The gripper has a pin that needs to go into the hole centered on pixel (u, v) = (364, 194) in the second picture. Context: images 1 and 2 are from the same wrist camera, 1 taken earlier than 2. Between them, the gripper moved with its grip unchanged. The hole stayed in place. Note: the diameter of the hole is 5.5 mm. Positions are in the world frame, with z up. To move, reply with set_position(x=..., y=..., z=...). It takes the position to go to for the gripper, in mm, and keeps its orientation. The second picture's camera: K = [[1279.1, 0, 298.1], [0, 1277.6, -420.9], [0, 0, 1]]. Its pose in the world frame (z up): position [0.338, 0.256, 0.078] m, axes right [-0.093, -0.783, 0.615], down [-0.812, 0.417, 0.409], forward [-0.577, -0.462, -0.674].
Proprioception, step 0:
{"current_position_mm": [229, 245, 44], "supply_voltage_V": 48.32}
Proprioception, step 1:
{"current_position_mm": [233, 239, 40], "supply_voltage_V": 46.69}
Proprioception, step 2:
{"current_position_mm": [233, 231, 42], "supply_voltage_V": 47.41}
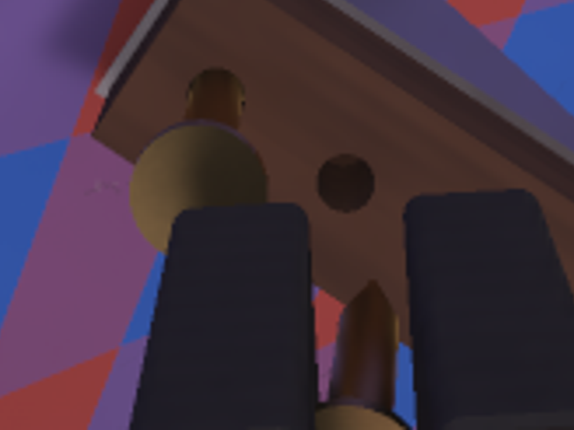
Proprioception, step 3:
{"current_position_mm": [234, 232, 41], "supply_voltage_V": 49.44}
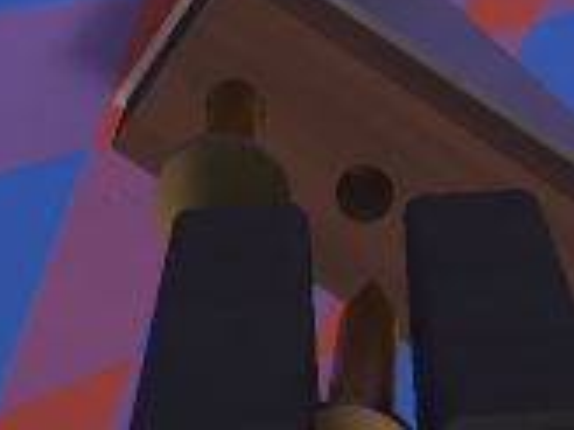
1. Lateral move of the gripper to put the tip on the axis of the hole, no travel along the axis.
set_position(x=237, y=231, z=39)
